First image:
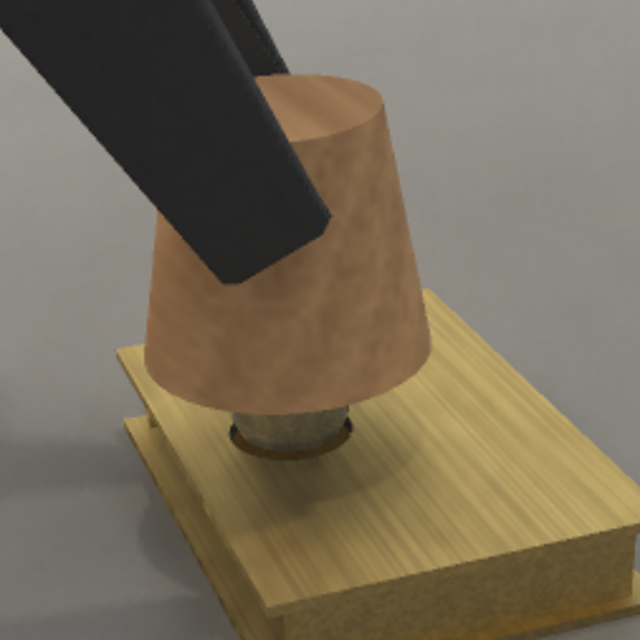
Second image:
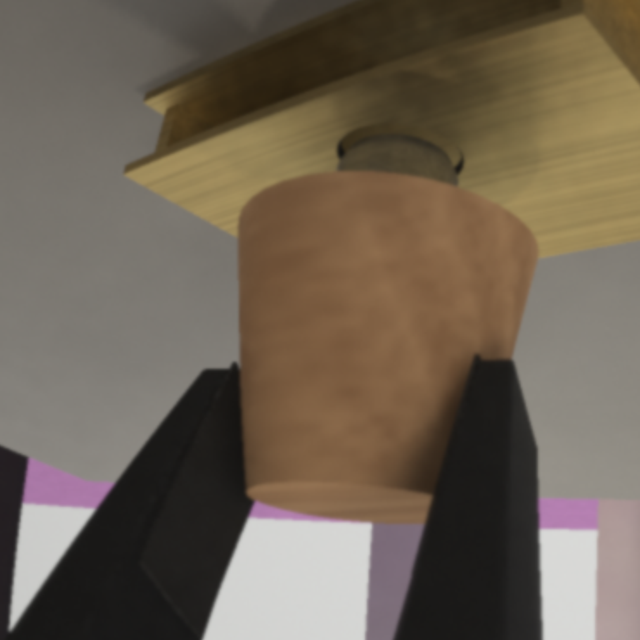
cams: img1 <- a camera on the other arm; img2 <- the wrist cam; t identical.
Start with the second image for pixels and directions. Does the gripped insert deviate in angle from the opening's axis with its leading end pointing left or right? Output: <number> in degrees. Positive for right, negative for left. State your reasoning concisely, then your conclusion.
Leading end at [399, 161]
30 mm back along its center line: [372, 367]
If it were straight, that would be at [372, 367]
The difference has a component of 0.0 px left
At about 7.75 px/mm, that's 0.0 / 7.75 = 0.0 mm
Its tail end leans asin(0.0 / 30) = 0° that way
=> 0
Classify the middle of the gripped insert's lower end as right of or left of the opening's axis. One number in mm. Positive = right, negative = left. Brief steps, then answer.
Leading end at [399, 161], opening at [400, 157]
Gap along the axis ≈ 0.5 mm
Pushed straight in, it lands at [400, 157]
Its miss has a component of 0.0 px right
Scale that way ≈ 7.12 px/mm
Offset = 0.0 / 7.12 = 0.0 mm
=> 0.0
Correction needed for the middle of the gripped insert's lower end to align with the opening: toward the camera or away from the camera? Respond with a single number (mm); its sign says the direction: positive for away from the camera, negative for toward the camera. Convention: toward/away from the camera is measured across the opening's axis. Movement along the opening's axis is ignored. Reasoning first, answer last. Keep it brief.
The second image: leading end at [399, 161], opening at [400, 157]
The first image: leading end at [290, 426], opening at [290, 429]
Let g be the gap along the axis, d the offset away from the second image's camera, and s the offset to the right in the second image
s ≈ 0.0 mm
In the second image it looks 0.4 mm out along the axis: 0.87 g + 0.49 d = 0.4
In the first image it looks 0.0 mm across the axis (right is positive): 0.92 d + 0.4 s = 0.0
Solving: g = 0.5 mm, d = 0.0 mm
=> 0.0
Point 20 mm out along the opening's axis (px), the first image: [284, 304]
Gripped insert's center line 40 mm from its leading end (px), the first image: [277, 164]
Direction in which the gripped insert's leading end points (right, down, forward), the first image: [0.09, 0.85, 0.52]
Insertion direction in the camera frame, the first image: [0.09, 0.85, 0.52]
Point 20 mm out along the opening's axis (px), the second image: [381, 290]
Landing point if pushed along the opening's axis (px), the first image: [290, 429]
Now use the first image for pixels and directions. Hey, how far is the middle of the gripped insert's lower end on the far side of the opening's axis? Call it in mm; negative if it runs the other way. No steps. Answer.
0.0
